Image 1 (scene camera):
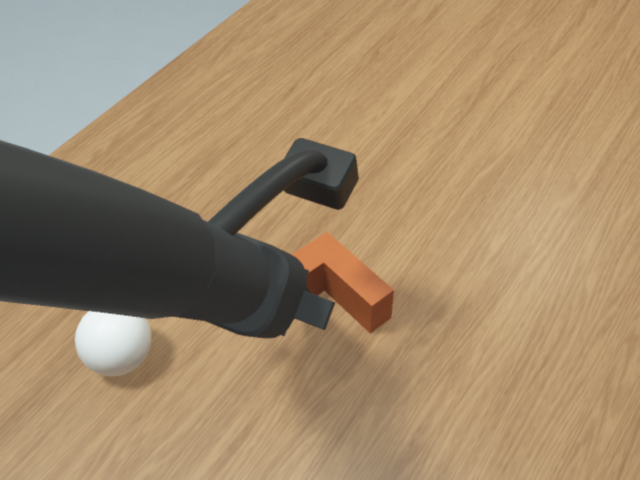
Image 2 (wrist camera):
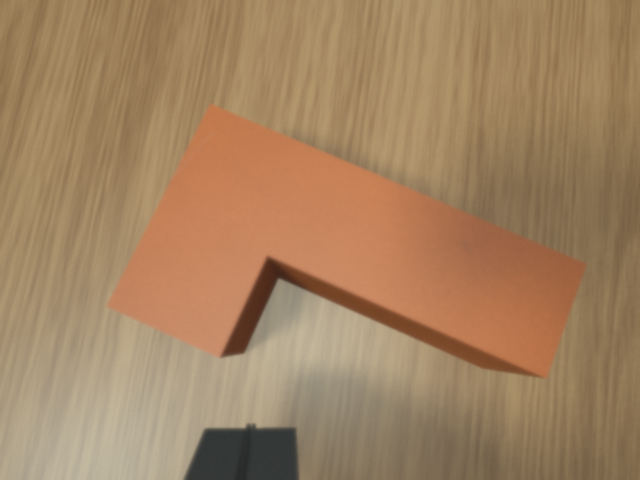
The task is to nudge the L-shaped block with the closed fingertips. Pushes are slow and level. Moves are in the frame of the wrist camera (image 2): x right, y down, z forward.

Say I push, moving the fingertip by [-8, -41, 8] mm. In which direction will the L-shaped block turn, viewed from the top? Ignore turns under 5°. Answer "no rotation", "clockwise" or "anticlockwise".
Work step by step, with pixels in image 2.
The push goes from [253, 454] to [215, 217].
In image 2, it goes mostly up.
The center of mass is at [330, 259]. Projected to the push's height, it's at [332, 250].
The push's line passes left of the center of mass.
Pushing up, left of the center of mass, turns it clockwise.
Answer: clockwise
